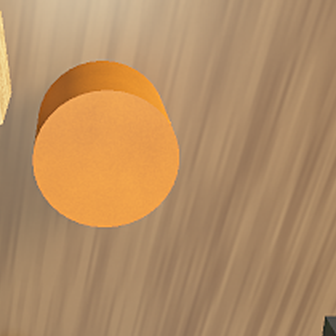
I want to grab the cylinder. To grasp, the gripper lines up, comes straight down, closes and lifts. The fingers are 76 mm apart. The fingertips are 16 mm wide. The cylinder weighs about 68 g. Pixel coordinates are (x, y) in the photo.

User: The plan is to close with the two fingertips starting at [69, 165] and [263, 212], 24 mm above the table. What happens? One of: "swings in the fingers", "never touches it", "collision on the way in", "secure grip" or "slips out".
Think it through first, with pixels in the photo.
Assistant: Way in: a finger hits the cylinder at [64, 201].
Answer: collision on the way in
